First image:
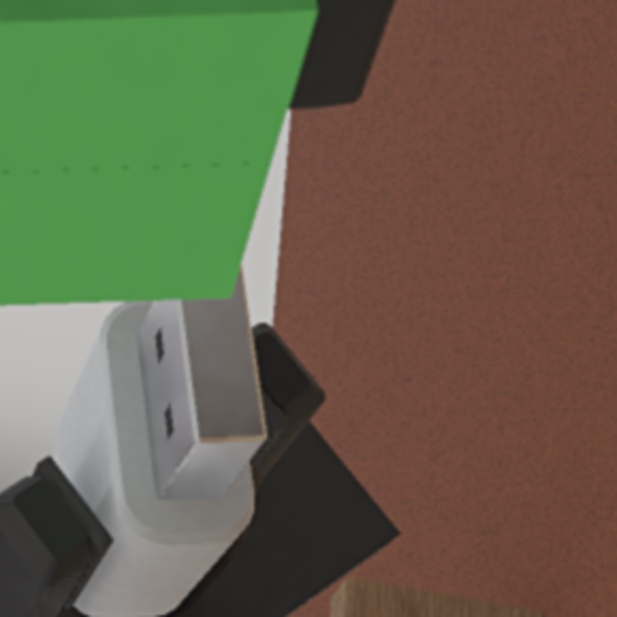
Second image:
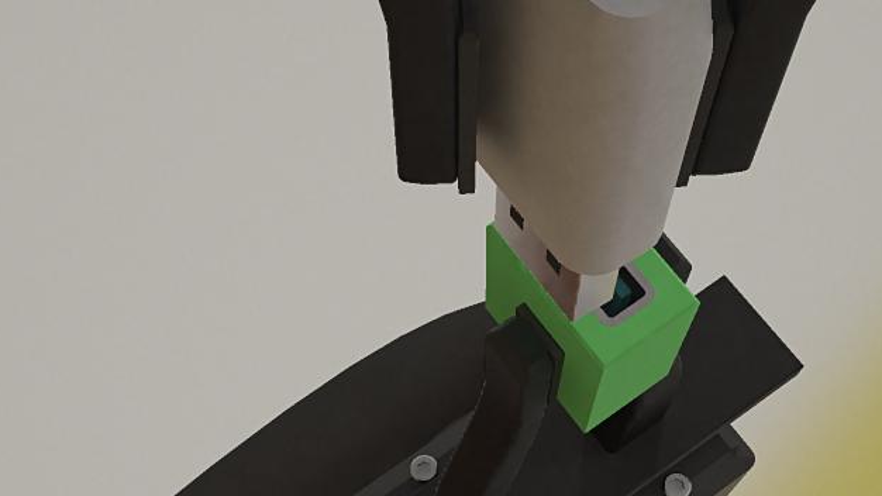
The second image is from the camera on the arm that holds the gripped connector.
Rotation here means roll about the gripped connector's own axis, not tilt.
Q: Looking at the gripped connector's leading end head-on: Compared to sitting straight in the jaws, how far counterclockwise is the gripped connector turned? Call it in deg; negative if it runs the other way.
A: -31.3

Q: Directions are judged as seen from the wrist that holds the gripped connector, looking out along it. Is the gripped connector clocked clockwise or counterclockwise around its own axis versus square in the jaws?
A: Counterclockwise

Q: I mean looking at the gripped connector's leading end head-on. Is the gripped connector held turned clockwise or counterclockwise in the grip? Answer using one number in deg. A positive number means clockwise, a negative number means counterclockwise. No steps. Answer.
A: +31.3
